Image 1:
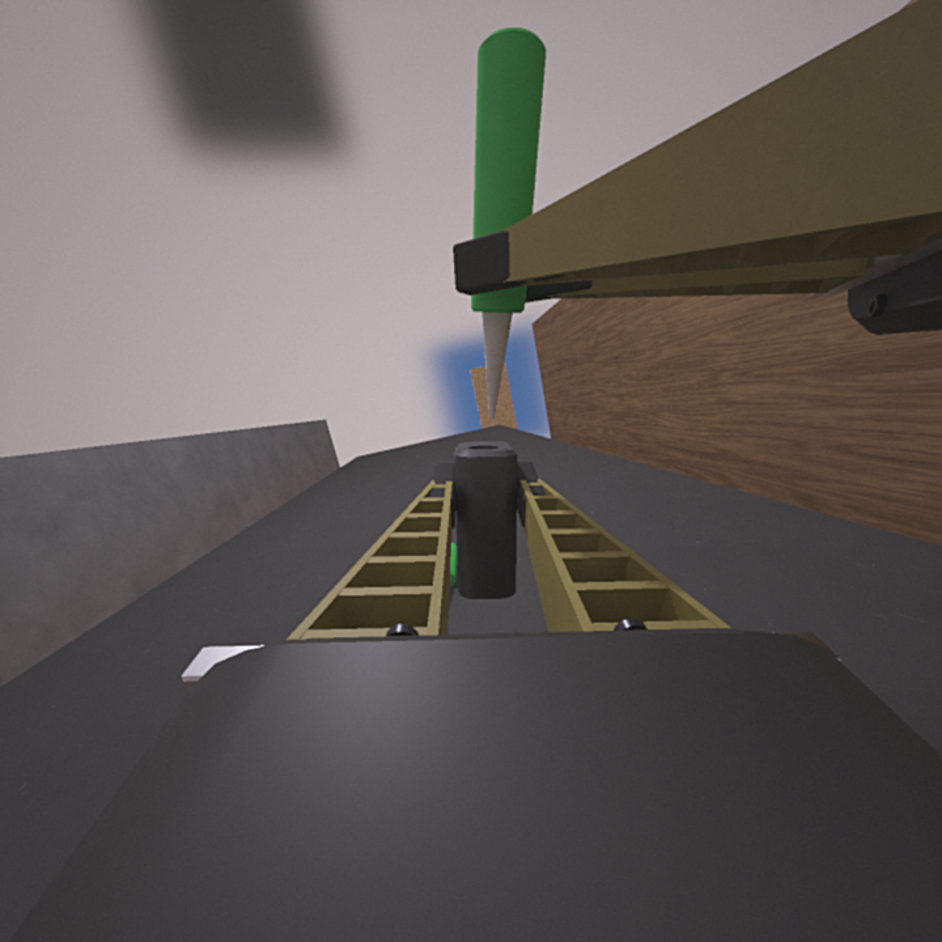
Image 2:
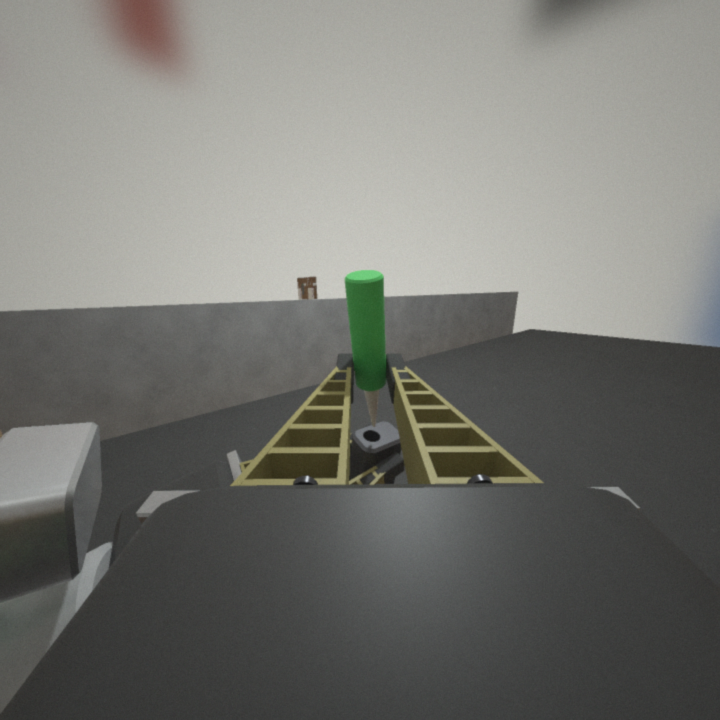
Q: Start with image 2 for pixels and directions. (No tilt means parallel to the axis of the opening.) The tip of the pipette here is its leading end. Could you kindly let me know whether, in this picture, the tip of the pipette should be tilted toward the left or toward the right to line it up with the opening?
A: The tip should be tilted toward the left.
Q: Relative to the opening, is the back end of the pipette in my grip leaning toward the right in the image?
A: No
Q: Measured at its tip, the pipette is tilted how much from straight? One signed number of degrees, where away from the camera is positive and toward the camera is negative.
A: +11.0°
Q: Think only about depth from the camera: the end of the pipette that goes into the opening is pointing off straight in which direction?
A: Away from the camera
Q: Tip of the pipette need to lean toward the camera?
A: Yes
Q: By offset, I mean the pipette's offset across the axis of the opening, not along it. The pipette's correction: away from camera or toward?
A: Away from the camera.
